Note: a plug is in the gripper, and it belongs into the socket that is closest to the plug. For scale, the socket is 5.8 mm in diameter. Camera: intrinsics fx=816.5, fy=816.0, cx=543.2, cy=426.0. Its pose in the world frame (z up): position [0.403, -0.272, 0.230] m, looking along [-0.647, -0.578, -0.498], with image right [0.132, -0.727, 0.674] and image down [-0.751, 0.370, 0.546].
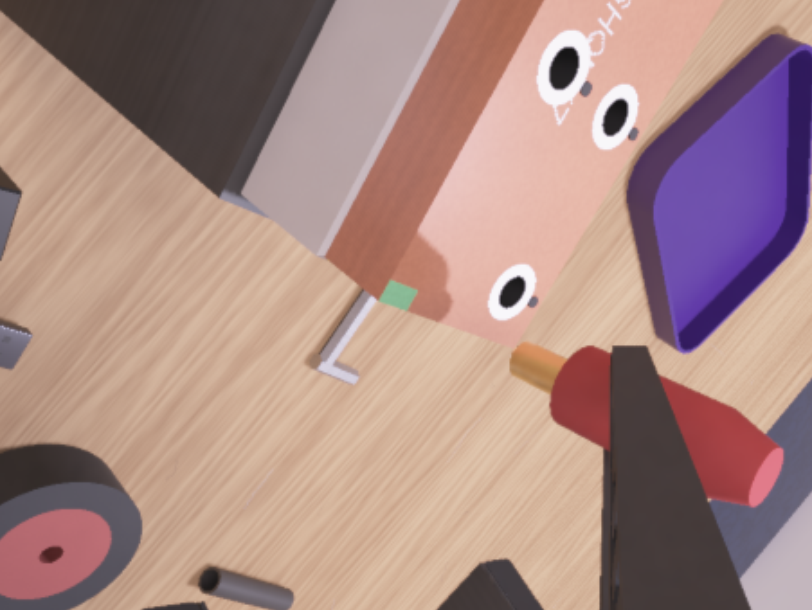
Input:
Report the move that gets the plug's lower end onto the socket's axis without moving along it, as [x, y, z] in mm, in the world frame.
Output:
[1.8, -8.6, 0.0]
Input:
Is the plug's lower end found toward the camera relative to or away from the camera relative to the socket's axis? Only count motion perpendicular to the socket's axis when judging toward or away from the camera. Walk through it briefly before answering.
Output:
Leading end at (518,357), socket at (512,292)
Gap along the axis ≈ 11.4 mm
Pushed straight in, it lands at (467,318)
Its miss has a component of 20.7 px toward the camera
Scale that way ≈ 4.1 px/mm
Offset = 20.7 / 4.1 = 5.0 mm
Final answer: toward
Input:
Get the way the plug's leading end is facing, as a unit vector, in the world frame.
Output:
[-0.14, 0.09, -0.99]
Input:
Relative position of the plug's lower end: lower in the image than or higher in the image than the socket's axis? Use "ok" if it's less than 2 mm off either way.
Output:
lower
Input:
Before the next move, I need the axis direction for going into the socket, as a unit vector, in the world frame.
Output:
[0.00, 0.00, -1.00]
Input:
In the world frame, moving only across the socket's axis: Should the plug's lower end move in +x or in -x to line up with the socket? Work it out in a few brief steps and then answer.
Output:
Move down in the image ≈ -7.2 mm, along [-0.73, 0.68, 0.00]
Move away from the camera ≈ 5.0 mm, along [-0.68, -0.73, 0.00]
x: -7.2 × -0.73 + 5.0 × -0.68 = 1.9 mm
Final answer: +x
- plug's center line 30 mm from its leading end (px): (697,443)
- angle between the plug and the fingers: 49 degrees
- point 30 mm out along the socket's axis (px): (657,395)
